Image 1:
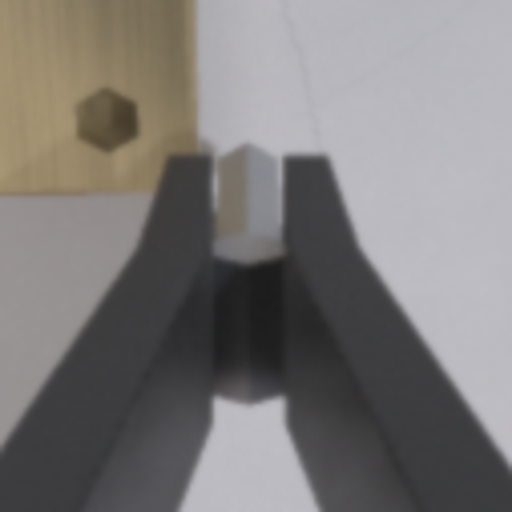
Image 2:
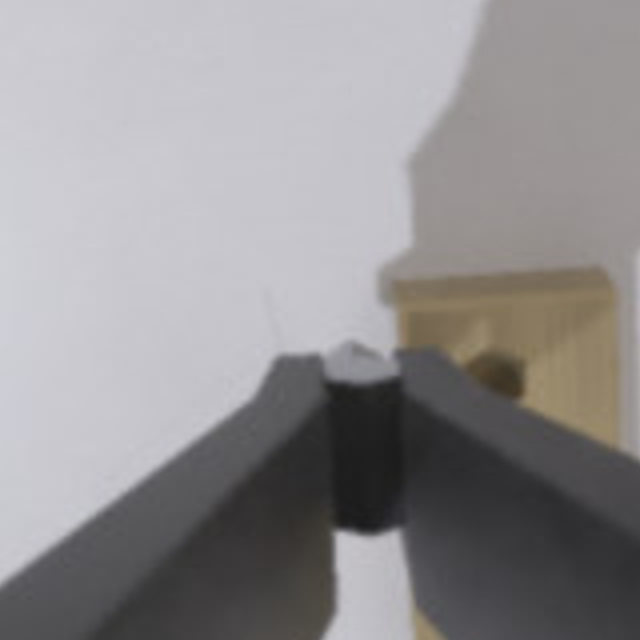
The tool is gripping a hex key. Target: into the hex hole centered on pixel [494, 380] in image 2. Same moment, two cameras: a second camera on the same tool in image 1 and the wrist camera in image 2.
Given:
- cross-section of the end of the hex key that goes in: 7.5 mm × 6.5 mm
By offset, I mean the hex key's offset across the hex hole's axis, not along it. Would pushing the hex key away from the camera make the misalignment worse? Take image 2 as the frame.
No
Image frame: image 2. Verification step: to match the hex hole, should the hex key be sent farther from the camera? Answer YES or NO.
YES
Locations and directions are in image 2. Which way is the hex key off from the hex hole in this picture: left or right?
left
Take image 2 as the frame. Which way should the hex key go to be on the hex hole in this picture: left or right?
right
